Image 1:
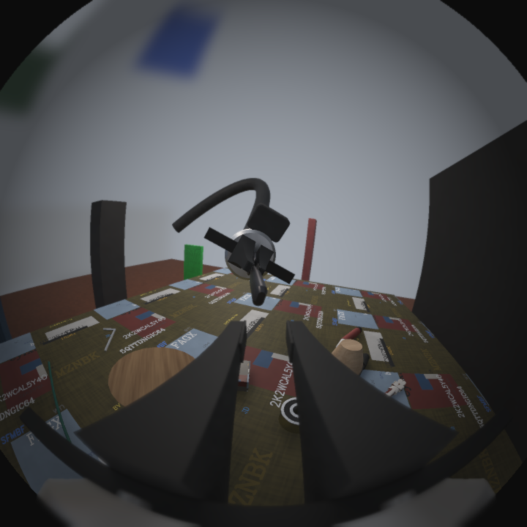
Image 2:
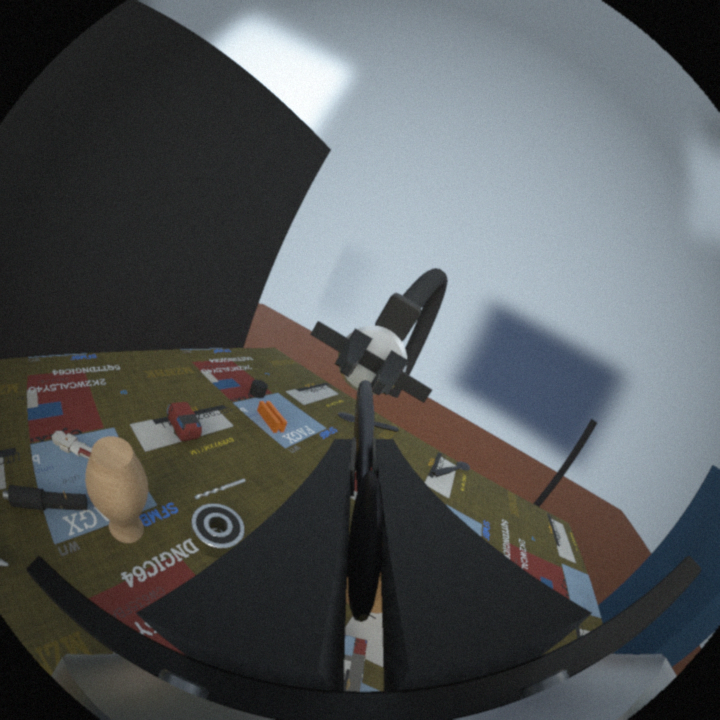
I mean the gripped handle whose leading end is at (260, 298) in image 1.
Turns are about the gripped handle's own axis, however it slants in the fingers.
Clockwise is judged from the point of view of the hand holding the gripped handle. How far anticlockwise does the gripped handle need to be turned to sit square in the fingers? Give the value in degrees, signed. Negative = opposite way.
+11
